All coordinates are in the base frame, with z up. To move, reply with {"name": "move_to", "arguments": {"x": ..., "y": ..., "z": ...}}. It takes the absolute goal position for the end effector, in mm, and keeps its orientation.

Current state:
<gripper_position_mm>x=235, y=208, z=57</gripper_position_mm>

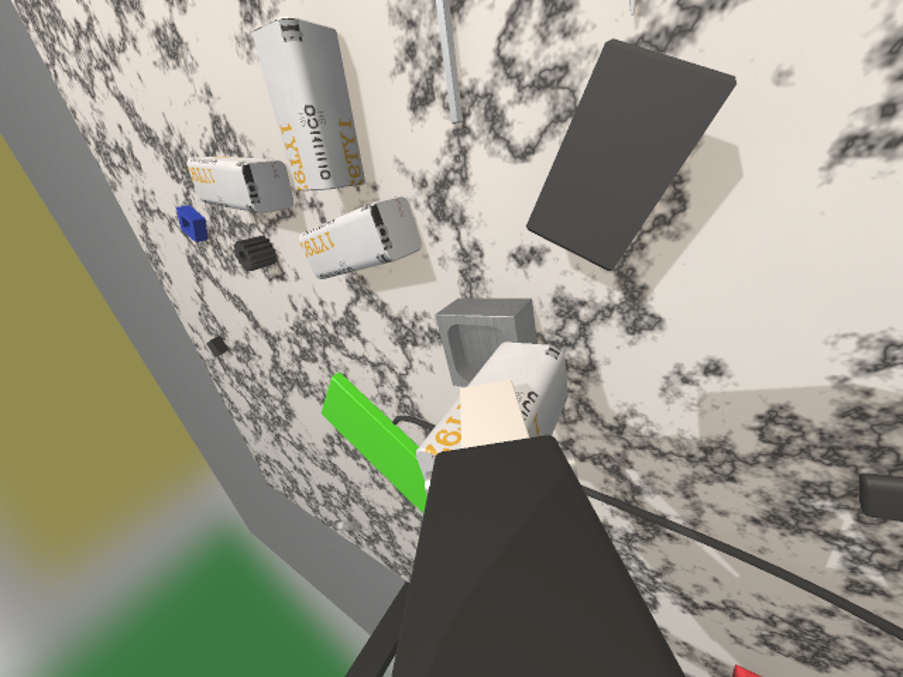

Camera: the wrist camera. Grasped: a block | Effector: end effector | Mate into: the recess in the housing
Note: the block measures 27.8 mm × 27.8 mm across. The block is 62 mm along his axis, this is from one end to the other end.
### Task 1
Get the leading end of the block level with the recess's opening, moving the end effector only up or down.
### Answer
{"name": "move_to", "arguments": {"x": 235, "y": 208, "z": 49}}
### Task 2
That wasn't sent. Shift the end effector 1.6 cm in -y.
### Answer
{"name": "move_to", "arguments": {"x": 235, "y": 192, "z": 57}}
